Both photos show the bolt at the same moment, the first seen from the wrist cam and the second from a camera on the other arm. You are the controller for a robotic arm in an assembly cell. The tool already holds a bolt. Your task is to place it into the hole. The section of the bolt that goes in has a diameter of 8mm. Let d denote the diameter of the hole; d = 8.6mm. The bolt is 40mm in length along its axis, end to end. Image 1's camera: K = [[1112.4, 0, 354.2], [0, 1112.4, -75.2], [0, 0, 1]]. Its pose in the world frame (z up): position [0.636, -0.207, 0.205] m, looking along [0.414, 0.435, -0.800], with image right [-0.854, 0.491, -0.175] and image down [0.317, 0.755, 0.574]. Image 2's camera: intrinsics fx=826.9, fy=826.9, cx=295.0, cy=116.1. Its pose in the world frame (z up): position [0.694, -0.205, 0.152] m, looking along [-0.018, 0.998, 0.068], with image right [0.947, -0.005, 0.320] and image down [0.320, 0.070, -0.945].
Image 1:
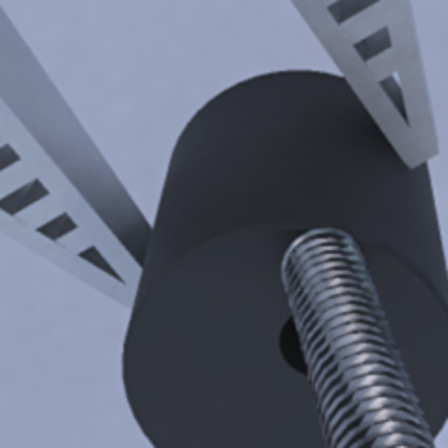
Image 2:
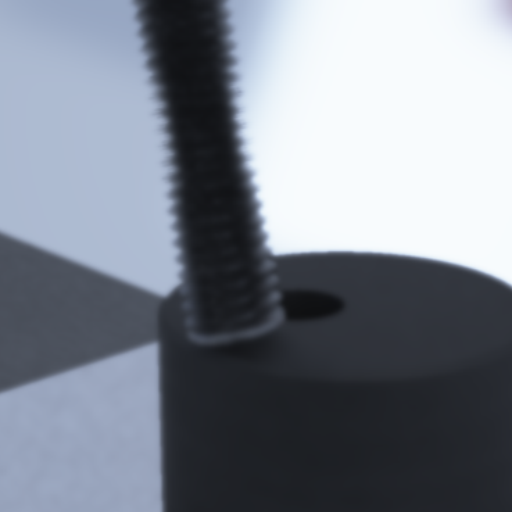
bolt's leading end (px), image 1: (321, 262)
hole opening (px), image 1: (322, 341)
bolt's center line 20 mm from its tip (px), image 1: (368, 408)
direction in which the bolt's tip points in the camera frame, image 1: [-0.21, -0.30, 0.93]
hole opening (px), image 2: (297, 304)
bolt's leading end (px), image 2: (236, 329)
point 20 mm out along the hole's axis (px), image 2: (295, 81)
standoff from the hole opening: 0.8 mm
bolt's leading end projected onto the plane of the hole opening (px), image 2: (237, 339)
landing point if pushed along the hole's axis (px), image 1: (321, 257)

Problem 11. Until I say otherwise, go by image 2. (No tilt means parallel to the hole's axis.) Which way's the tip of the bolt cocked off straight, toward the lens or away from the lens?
Toward

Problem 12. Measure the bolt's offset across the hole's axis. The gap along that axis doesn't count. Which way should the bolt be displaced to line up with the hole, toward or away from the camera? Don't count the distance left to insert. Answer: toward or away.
away

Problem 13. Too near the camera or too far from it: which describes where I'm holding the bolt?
Too near the camera.

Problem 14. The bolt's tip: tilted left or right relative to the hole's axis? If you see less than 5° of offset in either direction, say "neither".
right

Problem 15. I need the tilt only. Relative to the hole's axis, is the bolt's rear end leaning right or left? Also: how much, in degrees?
left, 9°
